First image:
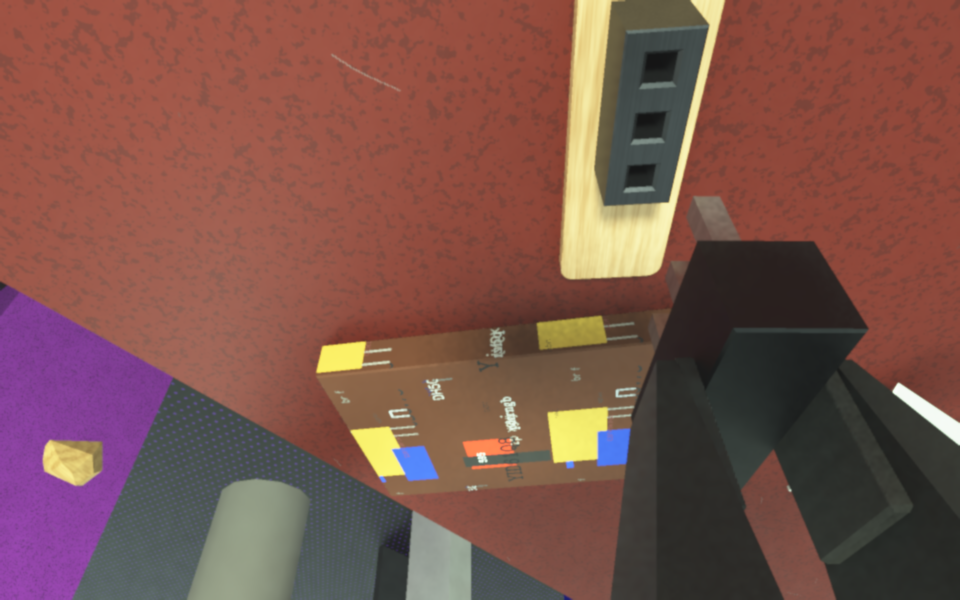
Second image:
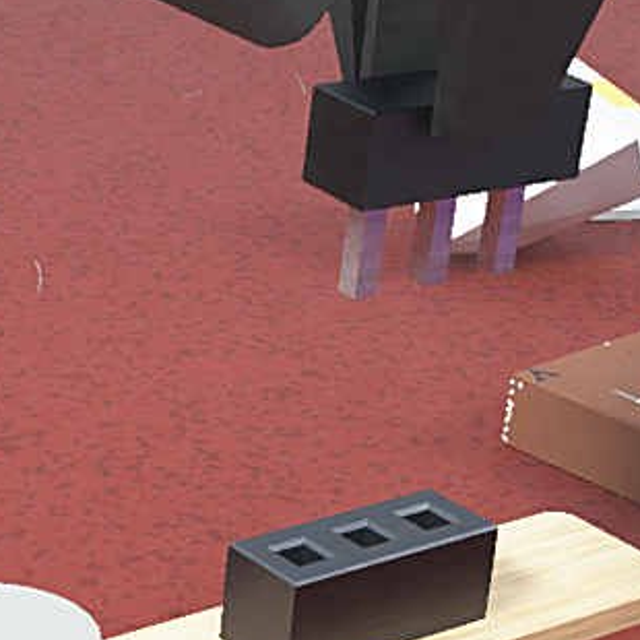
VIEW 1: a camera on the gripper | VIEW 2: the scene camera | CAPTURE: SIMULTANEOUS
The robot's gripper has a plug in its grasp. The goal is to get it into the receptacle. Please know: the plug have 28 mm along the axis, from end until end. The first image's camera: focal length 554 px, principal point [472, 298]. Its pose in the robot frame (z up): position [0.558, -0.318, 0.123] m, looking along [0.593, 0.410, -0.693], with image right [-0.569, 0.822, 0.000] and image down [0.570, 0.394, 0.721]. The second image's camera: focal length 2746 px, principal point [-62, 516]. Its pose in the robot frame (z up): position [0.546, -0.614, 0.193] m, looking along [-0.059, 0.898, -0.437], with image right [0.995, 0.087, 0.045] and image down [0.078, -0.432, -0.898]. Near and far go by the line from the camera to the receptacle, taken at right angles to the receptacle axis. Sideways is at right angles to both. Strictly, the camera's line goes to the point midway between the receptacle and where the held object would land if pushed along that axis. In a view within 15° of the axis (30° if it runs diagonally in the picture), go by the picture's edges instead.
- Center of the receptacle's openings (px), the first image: [650, 128]
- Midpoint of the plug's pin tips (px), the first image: [679, 269]
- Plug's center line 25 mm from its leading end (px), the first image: [728, 408]
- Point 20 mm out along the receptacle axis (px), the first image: [675, 185]
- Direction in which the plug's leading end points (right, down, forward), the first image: [0.01, -0.73, 0.69]
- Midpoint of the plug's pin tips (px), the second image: [426, 280]
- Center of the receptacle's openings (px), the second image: [365, 533]
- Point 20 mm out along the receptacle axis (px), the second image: [381, 406]
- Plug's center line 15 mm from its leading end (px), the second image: [441, 176]
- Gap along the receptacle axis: 40.1 mm
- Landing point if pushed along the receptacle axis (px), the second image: [392, 543]
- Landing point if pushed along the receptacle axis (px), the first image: [628, 135]
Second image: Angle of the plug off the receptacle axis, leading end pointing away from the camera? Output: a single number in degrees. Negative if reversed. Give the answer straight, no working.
0
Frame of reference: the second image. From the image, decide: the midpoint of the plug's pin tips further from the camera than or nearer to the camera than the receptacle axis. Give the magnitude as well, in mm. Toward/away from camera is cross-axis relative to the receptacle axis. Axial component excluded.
Nearer, 2.0 mm
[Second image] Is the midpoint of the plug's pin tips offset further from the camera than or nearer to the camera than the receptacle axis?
Nearer
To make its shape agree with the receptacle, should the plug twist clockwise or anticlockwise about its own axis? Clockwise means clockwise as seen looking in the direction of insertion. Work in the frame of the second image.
Anticlockwise
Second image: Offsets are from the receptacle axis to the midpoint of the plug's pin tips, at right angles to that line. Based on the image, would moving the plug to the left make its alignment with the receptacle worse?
No
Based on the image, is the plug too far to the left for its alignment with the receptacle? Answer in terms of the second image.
No
